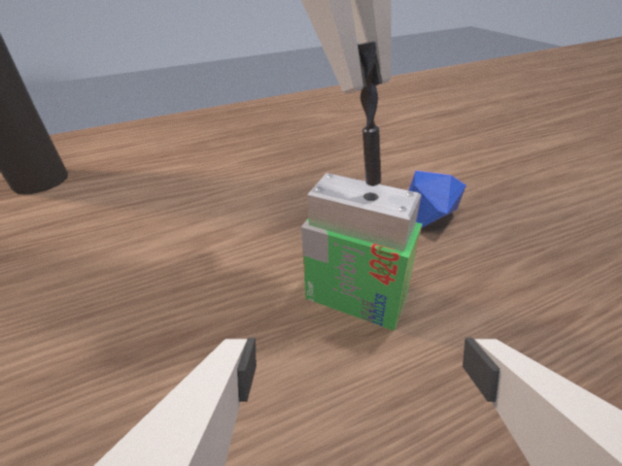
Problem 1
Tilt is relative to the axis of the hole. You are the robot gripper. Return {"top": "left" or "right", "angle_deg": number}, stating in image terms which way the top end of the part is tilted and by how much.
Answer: {"top": "left", "angle_deg": 7}
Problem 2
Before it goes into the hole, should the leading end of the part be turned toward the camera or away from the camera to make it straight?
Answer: away
